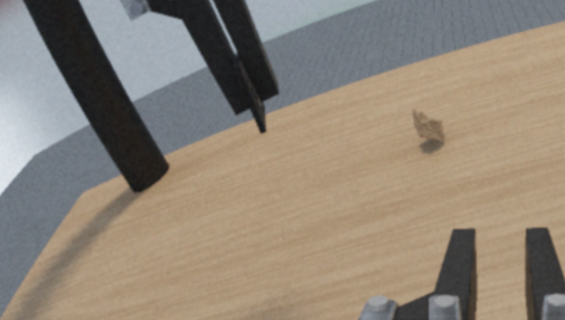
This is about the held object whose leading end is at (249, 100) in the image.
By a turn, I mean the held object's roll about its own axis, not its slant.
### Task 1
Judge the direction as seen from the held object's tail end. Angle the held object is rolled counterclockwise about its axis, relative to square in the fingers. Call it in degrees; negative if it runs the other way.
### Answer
4

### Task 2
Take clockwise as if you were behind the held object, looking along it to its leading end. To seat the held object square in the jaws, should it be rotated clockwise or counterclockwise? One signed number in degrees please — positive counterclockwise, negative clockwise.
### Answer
-4

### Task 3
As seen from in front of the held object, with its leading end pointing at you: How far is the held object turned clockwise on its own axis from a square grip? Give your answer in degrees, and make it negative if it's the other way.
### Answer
4

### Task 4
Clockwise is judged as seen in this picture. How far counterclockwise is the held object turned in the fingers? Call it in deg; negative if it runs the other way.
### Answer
-4
